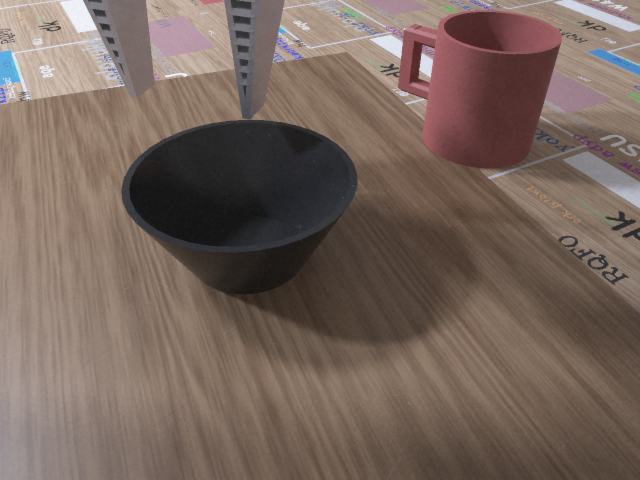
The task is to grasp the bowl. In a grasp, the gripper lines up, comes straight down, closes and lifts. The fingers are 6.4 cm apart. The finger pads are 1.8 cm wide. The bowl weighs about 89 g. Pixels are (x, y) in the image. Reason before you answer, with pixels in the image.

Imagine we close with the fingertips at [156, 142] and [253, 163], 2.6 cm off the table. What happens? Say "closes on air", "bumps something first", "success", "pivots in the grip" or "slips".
Way in: a finger hits the bowl at [264, 121].
Answer: bumps something first
